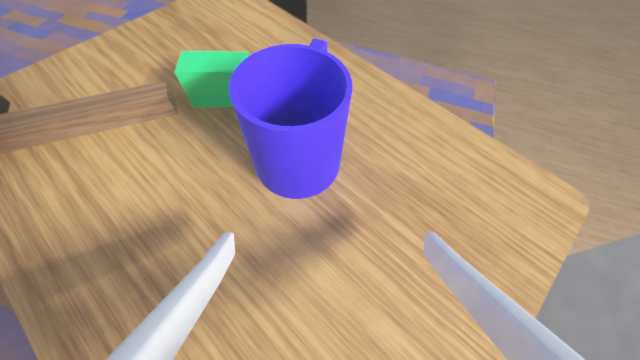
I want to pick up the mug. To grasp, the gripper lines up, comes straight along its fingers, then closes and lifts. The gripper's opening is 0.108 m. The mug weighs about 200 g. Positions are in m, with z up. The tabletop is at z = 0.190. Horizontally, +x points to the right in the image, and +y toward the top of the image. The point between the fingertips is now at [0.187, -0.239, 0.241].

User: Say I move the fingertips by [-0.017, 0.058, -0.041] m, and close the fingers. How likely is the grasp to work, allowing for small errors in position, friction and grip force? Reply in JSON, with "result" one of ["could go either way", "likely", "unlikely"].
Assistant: {"result": "unlikely"}

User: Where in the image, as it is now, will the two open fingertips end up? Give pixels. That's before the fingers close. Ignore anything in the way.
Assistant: [236, 185] and [371, 186]

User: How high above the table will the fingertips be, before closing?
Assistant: 0.010 m

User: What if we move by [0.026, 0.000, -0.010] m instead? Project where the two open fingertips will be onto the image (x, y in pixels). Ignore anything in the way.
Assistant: [282, 248] and [460, 248]

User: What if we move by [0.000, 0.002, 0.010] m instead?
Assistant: [230, 235] and [429, 235]

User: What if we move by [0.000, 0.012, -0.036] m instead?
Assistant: [249, 241] and [402, 241]

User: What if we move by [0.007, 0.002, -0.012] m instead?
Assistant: [251, 246] and [427, 246]

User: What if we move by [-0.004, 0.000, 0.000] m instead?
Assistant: [227, 244] and [417, 243]

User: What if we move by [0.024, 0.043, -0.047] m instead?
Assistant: [287, 207] and [422, 207]

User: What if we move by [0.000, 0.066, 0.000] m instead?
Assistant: [249, 148] and [406, 149]
